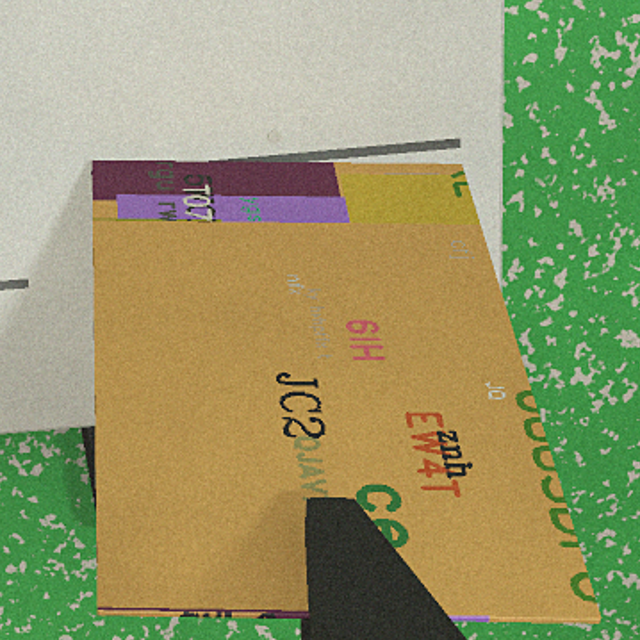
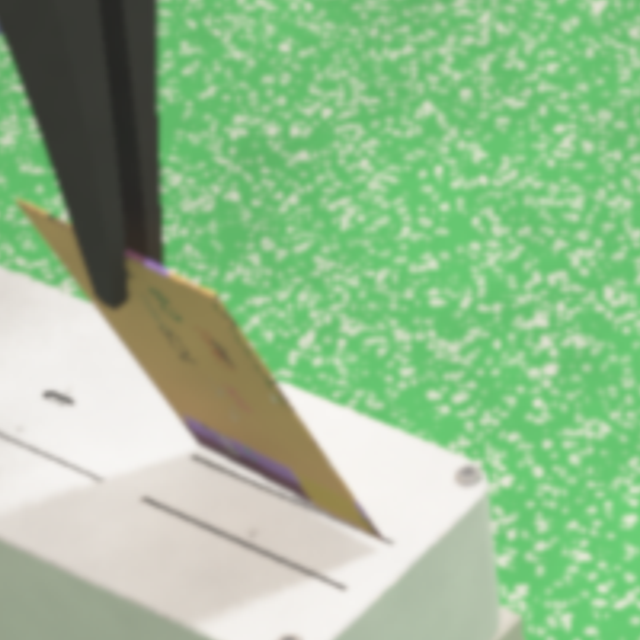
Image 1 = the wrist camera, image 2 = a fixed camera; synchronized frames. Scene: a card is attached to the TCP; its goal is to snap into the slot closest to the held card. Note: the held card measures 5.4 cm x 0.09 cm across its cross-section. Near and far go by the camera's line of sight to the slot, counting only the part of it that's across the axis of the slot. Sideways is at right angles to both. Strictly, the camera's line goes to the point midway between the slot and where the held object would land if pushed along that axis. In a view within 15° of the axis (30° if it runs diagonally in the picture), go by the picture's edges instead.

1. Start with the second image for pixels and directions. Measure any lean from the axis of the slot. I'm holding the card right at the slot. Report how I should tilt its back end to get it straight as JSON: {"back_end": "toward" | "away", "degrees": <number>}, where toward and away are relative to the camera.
{"back_end": "away", "degrees": 12}

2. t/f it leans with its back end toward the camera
true

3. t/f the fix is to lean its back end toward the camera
false

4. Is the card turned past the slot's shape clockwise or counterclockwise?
clockwise

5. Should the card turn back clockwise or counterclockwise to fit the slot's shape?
counterclockwise

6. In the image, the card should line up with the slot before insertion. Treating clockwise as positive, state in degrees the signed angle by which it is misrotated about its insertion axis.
+5°

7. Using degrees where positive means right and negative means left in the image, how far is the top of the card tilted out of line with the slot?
-17°

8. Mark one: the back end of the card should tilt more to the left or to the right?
right

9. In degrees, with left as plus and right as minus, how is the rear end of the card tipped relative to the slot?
+17°
